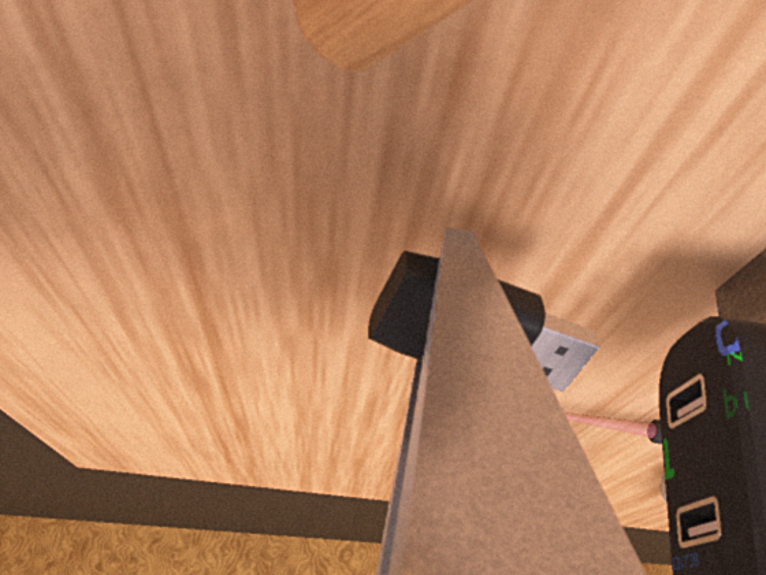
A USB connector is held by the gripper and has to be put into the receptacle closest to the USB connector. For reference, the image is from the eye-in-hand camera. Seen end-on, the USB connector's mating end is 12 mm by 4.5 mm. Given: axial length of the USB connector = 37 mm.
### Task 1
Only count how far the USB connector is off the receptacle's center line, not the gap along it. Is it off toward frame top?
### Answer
Yes

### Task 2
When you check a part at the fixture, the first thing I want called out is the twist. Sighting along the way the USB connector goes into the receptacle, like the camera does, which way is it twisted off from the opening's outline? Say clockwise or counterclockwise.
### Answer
counterclockwise

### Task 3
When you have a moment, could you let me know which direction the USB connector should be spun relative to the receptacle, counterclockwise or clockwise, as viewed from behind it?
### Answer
Clockwise

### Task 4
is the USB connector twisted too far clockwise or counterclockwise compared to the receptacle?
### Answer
counterclockwise

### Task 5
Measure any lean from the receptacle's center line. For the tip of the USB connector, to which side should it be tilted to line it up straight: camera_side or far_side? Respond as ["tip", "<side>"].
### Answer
["tip", "camera_side"]

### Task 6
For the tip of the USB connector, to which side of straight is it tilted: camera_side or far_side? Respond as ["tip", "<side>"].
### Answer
["tip", "far_side"]

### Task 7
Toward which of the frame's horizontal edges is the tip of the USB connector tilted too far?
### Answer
Toward the bottom edge

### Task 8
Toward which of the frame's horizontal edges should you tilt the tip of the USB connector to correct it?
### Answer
Toward the top edge

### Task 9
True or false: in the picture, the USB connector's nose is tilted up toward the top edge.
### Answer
False

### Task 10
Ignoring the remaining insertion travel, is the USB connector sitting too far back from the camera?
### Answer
No.
